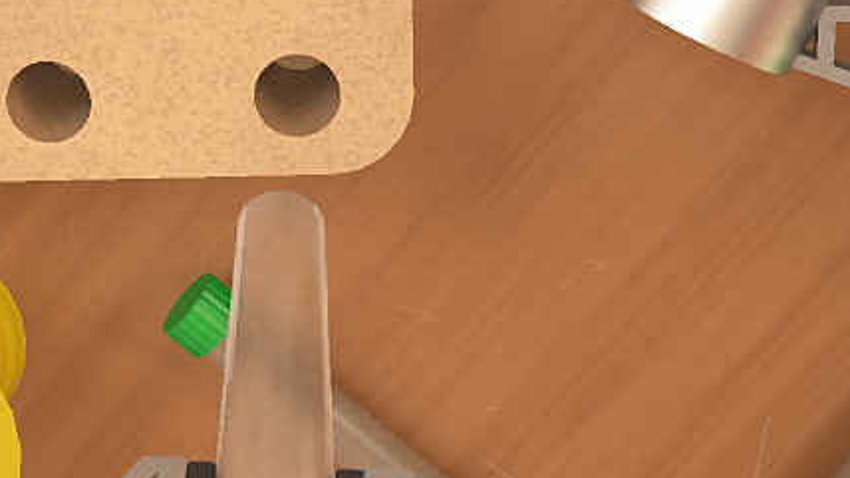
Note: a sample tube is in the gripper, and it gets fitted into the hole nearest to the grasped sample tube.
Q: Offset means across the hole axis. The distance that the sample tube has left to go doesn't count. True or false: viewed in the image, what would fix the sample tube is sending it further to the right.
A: True
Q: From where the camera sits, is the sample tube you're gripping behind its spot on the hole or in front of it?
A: Behind
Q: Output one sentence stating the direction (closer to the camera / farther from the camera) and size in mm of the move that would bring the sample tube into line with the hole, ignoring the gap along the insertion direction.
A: Move it 2.8 mm closer to the camera.
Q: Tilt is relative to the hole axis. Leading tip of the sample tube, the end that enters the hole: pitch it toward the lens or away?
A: Away
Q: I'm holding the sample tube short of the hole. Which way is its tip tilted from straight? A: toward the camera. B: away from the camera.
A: A
